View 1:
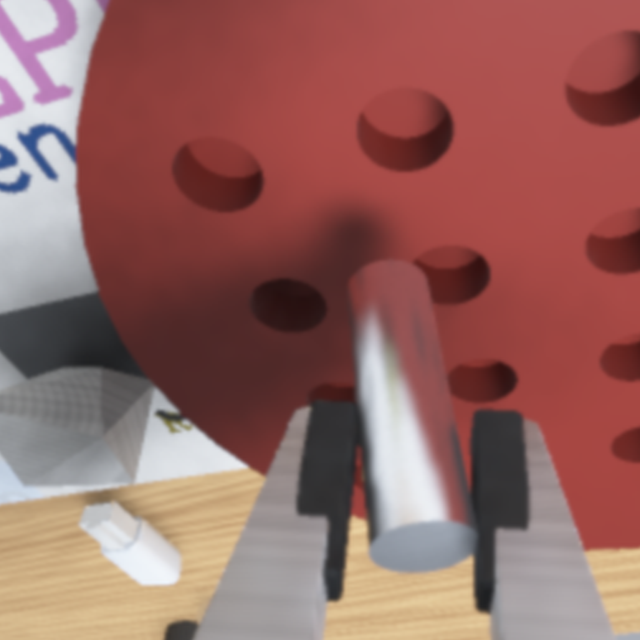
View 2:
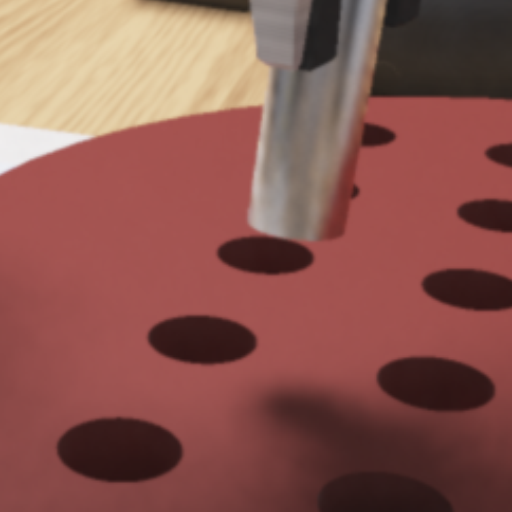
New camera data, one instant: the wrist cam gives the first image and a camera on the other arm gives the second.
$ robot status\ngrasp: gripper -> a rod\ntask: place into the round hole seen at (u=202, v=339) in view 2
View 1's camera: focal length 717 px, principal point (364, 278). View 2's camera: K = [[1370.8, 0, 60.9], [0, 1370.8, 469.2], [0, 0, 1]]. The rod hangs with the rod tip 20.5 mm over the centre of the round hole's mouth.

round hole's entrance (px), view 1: (405, 131)
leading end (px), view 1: (387, 290)
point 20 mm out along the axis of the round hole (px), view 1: (404, 214)
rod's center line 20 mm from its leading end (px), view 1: (403, 402)
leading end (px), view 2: (295, 225)
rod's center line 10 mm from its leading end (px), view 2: (309, 143)
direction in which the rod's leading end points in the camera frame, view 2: [-0.08, 0.89, 0.45]
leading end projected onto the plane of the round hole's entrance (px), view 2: (280, 375)
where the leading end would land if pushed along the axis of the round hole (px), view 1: (390, 203)

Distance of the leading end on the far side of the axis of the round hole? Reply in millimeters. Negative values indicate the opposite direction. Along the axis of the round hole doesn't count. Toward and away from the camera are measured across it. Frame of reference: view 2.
-9

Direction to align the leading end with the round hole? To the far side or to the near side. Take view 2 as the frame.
far side

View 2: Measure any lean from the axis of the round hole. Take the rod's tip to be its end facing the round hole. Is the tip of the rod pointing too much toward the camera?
Yes

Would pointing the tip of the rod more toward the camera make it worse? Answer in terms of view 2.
Yes

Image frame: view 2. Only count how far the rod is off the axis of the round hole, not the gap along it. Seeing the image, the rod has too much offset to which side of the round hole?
The right

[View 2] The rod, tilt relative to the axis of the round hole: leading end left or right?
left
